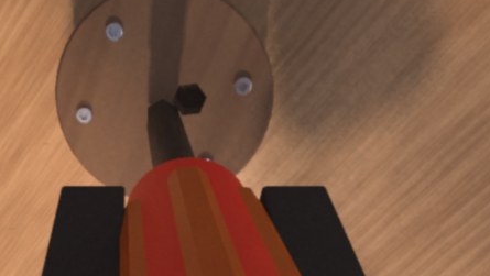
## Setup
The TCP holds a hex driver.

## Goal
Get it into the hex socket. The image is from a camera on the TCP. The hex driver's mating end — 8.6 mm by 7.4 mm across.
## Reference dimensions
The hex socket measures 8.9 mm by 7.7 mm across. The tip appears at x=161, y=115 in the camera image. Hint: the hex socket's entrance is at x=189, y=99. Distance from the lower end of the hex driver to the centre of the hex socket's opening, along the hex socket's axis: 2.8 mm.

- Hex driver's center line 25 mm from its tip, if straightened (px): x=152, y=137
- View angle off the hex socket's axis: 10°

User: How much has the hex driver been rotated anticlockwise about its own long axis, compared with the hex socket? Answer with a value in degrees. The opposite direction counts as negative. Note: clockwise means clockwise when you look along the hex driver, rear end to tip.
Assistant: +21

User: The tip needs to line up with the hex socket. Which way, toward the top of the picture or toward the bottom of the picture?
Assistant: Up
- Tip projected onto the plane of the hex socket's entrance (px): x=162, y=113

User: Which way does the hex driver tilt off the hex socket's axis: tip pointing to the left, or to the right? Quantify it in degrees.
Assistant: 8° left

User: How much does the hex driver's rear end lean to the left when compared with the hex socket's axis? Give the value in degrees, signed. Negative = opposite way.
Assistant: -8

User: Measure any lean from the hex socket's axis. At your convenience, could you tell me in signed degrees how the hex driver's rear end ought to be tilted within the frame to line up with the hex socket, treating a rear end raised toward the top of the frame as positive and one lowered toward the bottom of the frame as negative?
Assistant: +3°

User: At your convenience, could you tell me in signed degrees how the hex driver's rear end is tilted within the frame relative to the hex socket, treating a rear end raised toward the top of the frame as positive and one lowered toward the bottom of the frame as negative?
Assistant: -3°
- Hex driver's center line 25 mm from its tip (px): x=169, y=144
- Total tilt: 9°
